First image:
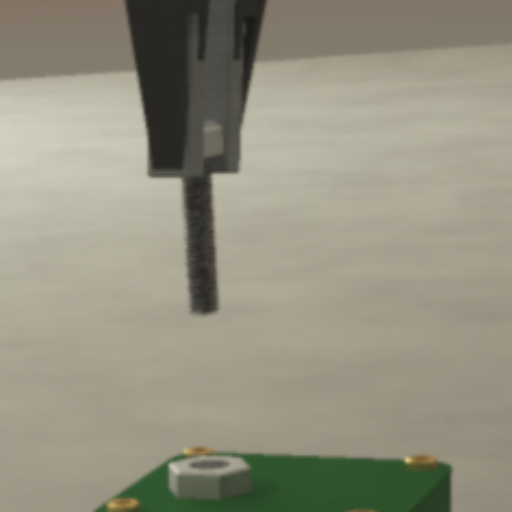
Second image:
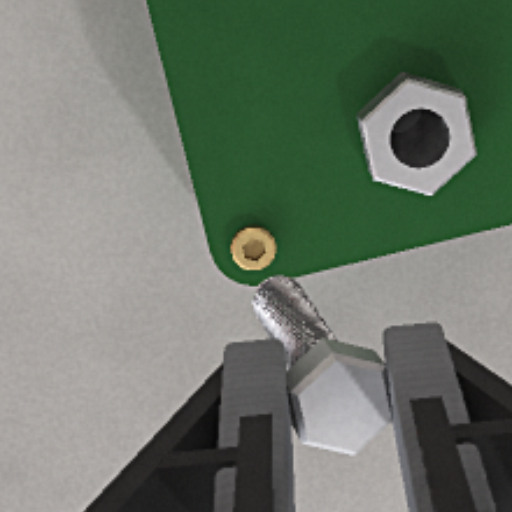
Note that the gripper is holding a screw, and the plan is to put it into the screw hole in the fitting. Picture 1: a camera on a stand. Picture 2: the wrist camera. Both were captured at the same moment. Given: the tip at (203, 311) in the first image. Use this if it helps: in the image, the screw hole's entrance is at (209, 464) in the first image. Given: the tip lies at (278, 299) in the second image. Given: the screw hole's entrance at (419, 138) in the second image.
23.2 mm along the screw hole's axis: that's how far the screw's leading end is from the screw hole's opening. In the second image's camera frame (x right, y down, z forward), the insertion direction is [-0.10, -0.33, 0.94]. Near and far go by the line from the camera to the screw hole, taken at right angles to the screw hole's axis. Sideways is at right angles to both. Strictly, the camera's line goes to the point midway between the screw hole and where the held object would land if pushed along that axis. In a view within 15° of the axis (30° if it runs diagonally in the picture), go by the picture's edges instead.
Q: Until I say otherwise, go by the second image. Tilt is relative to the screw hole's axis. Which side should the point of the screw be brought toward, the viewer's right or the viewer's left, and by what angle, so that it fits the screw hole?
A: The viewer's right, 5.3°
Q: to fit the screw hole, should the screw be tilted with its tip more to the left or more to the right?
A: right
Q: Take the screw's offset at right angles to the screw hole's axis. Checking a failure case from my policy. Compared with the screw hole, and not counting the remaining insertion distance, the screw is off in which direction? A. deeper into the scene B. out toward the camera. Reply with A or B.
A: A
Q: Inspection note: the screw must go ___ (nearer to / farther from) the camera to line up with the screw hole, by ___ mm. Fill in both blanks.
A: Nearer to, 3 mm
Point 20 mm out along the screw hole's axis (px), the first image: (208, 352)
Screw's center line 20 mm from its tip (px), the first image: (197, 203)
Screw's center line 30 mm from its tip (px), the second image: (336, 392)
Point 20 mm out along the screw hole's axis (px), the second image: (449, 177)
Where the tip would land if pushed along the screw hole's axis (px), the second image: (261, 242)
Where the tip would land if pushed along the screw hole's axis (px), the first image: (205, 436)
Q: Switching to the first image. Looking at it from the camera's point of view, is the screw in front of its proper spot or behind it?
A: behind
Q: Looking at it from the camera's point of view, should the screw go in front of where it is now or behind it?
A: front
